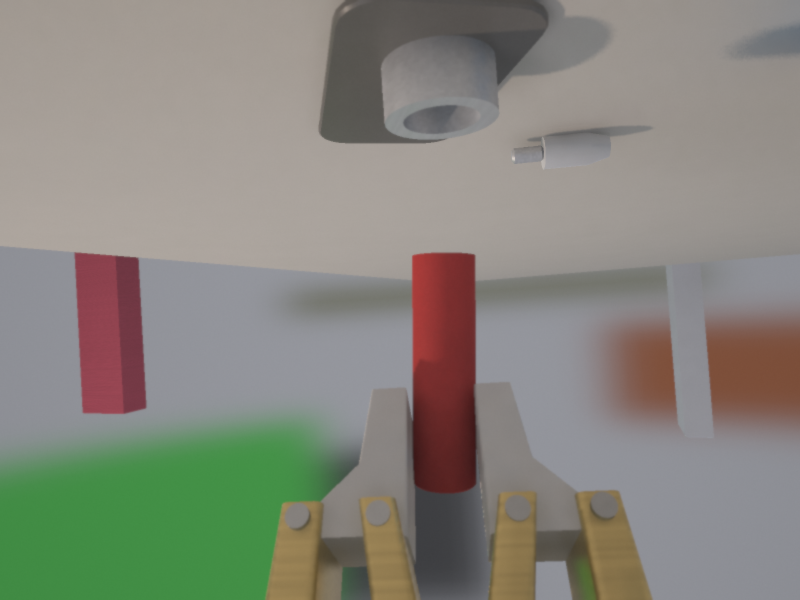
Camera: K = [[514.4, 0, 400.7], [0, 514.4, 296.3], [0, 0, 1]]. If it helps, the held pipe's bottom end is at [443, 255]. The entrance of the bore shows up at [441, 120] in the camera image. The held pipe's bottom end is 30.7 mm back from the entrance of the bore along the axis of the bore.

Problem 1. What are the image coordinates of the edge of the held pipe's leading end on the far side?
[444, 258]
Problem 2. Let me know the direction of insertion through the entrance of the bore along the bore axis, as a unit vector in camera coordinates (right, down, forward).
[-0.07, -1.00, 0.02]
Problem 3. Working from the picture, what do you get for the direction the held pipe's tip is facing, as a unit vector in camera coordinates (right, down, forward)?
[0.00, -1.00, 0.02]
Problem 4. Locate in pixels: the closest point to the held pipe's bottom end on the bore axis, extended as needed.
[450, 254]
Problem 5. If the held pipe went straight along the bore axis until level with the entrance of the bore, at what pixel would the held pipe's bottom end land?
[434, 125]
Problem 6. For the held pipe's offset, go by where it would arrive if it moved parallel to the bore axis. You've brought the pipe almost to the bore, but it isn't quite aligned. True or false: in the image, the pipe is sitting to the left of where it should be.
True
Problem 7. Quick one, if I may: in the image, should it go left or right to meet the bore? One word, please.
right
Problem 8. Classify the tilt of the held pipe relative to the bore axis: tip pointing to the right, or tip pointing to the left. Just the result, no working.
Right
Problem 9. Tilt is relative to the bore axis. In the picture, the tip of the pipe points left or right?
right
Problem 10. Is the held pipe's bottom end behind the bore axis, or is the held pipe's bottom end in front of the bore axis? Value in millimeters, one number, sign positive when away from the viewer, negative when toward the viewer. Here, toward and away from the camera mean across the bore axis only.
2.9
